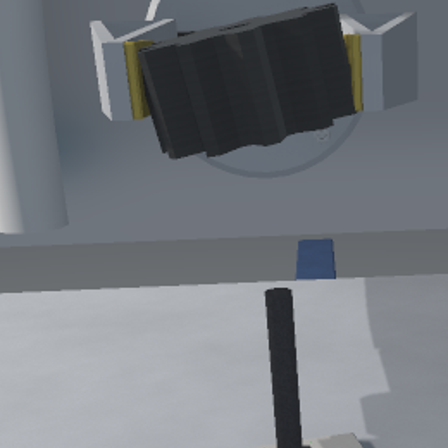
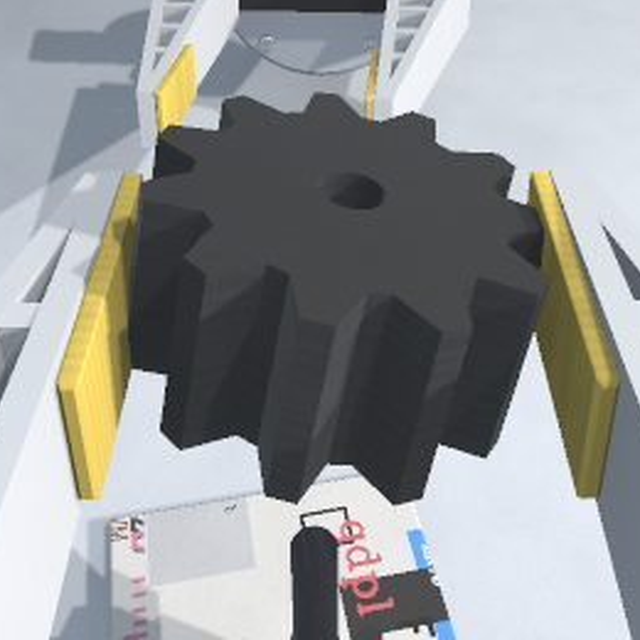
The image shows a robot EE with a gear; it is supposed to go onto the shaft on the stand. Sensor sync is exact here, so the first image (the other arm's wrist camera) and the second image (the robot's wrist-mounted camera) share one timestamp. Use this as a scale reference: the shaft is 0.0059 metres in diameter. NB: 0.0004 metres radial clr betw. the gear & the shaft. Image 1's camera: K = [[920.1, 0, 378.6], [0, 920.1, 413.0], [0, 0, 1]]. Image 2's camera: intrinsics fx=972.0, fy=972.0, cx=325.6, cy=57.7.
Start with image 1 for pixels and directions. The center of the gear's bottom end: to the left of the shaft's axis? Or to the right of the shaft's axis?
left
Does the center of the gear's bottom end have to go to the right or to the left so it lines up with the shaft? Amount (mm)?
right, 1 mm
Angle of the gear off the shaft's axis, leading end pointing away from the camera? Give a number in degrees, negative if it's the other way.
3
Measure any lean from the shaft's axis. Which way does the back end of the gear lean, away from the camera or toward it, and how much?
Toward the camera, 3 degrees.
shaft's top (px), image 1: (278, 291)
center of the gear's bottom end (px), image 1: (261, 129)
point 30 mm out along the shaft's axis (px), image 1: (268, 147)
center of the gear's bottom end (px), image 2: (319, 346)
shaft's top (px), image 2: (314, 547)
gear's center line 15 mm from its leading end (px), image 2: (344, 229)
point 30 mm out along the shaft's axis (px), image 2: (309, 367)
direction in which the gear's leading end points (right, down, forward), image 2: [-0.17, 0.90, 0.41]
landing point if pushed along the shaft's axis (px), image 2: (322, 550)
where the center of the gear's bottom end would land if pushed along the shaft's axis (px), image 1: (273, 291)
